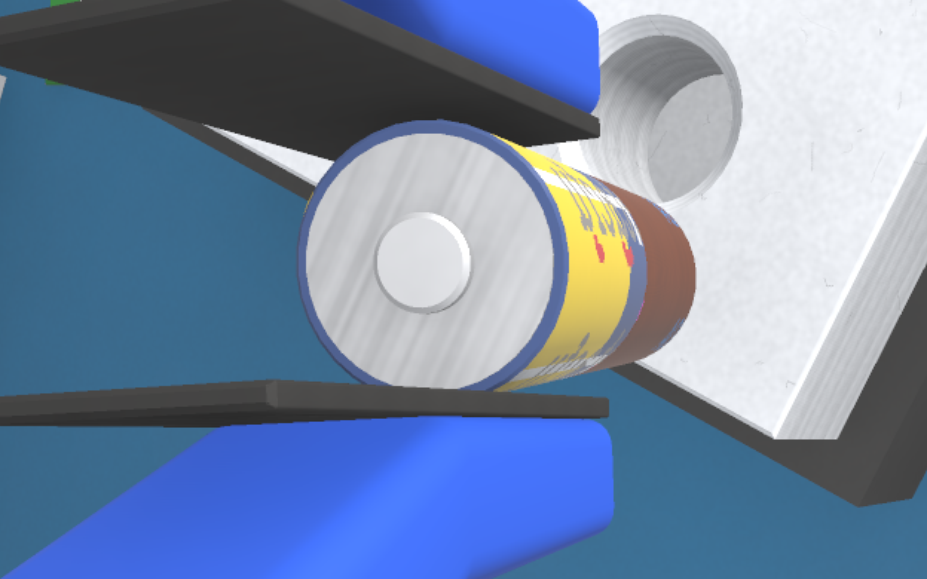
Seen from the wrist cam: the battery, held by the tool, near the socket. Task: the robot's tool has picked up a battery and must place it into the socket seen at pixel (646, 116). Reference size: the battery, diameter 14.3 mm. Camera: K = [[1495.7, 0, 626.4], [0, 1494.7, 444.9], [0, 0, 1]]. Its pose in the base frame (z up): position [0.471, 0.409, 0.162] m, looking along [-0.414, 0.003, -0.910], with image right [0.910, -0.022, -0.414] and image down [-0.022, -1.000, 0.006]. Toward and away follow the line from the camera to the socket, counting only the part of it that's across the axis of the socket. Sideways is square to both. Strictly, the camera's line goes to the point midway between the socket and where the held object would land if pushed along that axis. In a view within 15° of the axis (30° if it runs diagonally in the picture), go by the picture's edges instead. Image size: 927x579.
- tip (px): (611, 278)
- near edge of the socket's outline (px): (720, 141)
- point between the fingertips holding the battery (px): (480, 279)
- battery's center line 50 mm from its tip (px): (427, 263)
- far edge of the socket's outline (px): (575, 93)
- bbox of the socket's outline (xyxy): [571, 31, 726, 201]
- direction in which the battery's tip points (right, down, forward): [0.17, -0.09, 0.98]
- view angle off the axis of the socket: 26°
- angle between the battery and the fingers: 15°
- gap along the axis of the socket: 9.1 mm
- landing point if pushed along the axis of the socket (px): (655, 288)
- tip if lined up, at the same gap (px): (602, 95)
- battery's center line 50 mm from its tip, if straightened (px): (207, 187)
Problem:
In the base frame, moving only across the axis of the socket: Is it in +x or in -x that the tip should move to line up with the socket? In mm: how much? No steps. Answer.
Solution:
-x, 0.4 mm
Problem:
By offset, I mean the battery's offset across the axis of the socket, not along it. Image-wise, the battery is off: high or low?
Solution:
Low
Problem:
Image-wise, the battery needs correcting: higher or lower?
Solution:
Higher
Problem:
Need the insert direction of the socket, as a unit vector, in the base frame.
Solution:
[0.00, 0.00, -1.00]
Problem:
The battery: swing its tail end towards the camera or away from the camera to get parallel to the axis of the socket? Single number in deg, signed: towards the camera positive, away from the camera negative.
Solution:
-15
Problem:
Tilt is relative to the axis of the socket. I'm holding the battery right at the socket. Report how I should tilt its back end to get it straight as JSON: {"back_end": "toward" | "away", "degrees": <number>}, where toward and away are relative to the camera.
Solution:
{"back_end": "away", "degrees": 15}
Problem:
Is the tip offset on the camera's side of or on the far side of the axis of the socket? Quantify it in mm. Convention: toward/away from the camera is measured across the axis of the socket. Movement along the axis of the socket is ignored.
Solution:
camera's side, 6.3 mm
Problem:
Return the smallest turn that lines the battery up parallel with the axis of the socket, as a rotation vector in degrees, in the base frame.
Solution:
[-5, -14, 0]
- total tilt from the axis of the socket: 15°
